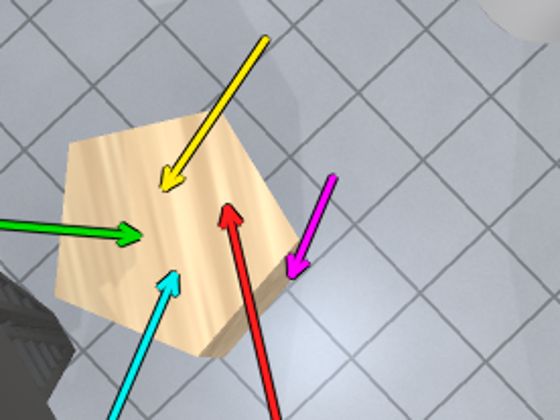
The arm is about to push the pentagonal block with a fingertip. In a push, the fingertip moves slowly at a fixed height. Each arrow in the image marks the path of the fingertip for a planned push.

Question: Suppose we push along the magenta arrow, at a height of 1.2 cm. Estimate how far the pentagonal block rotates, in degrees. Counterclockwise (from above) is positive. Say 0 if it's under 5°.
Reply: -16

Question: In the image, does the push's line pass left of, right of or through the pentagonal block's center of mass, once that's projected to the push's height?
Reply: Right of it

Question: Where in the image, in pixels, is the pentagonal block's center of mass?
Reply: (185, 243)

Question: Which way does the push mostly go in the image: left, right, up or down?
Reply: down

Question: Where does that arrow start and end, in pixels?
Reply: From (333, 177) to (291, 275)
